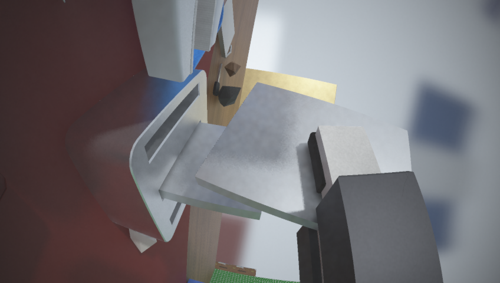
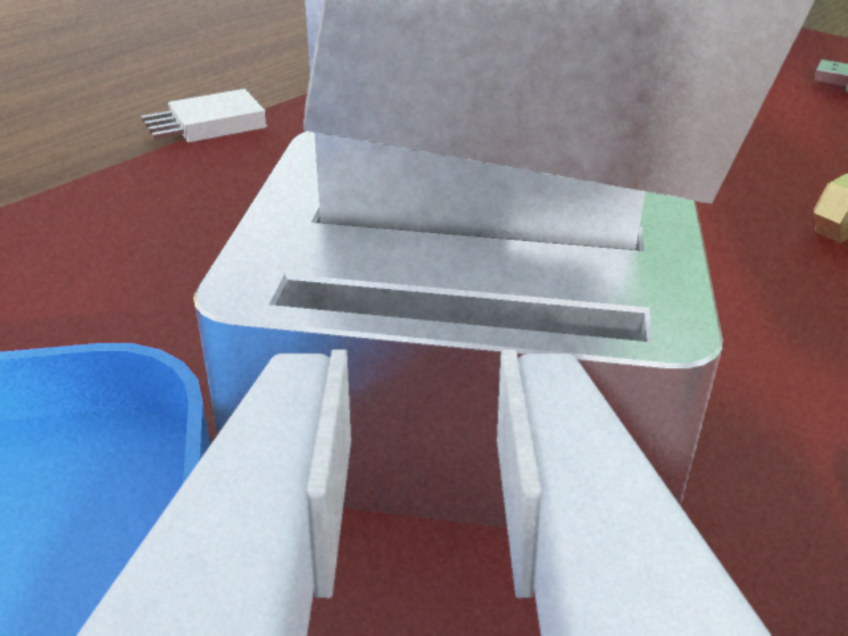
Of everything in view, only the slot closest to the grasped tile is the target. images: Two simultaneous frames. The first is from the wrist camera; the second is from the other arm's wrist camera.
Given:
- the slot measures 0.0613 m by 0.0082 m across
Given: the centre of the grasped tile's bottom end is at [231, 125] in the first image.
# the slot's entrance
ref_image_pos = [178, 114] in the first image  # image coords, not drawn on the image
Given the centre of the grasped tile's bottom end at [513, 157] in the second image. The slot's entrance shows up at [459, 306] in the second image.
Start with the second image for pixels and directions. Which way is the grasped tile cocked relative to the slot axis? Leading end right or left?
left
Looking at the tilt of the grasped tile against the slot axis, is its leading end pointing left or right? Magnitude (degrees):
13° left
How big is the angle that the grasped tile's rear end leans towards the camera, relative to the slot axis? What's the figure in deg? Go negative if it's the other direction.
1
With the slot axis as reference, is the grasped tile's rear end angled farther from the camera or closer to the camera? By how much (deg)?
1° closer
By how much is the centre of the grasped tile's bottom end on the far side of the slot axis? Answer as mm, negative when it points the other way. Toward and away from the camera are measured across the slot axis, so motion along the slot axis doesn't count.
-5
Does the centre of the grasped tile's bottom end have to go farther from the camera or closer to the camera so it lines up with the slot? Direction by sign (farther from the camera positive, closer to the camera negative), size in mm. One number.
5
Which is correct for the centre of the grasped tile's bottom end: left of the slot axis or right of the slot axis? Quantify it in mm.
7 mm right
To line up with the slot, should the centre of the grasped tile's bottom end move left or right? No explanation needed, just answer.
left
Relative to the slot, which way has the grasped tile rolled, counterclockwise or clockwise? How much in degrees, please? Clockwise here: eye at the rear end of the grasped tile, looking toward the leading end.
13° counterclockwise
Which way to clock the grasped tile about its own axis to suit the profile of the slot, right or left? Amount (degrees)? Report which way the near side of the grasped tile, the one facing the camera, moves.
13° left
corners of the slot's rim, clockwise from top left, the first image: [199, 83], [199, 95], [149, 161], [145, 146]
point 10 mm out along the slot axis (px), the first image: [196, 117]
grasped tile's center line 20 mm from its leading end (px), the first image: [274, 139]
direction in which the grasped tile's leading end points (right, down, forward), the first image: [-0.92, -0.31, 0.24]
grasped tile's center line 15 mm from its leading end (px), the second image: [547, 58]
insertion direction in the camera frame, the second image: [-0.01, 0.81, 0.59]
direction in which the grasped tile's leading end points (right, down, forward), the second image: [-0.23, 0.77, 0.60]
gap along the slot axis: 30 mm
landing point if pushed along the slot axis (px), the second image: [501, 325]
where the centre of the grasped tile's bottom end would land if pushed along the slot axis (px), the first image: [170, 115]
